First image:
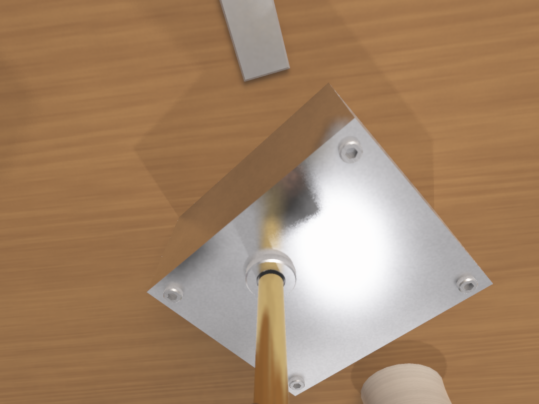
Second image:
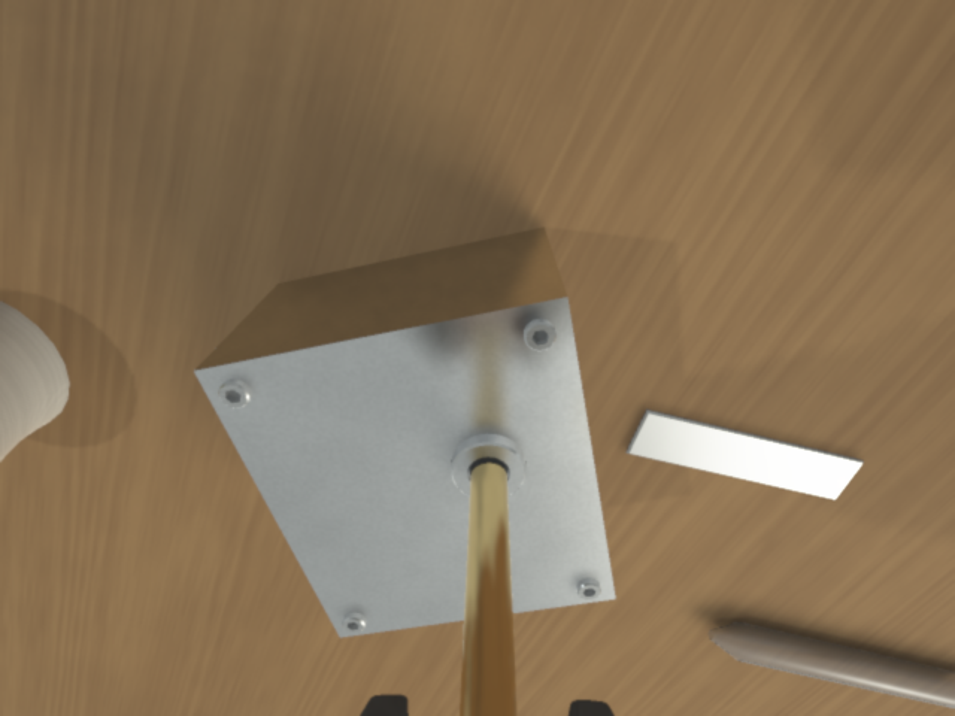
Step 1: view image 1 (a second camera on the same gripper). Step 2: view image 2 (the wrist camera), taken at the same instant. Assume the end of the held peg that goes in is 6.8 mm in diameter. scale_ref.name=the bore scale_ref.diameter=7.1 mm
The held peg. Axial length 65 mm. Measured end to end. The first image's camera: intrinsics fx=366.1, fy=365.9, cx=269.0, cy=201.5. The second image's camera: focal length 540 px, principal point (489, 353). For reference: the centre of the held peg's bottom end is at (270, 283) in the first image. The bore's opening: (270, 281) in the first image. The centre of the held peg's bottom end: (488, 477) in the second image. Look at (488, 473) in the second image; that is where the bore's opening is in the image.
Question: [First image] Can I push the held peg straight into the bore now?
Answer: Yes. It's lined up and straight, so slide it straight in.
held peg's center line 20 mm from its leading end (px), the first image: (271, 343)
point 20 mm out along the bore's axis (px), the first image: (271, 339)
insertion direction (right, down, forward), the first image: [0.00, -0.47, 0.88]
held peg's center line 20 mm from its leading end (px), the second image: (488, 566)
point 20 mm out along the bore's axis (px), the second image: (488, 560)
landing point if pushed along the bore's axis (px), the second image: (488, 473)
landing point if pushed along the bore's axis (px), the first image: (270, 280)
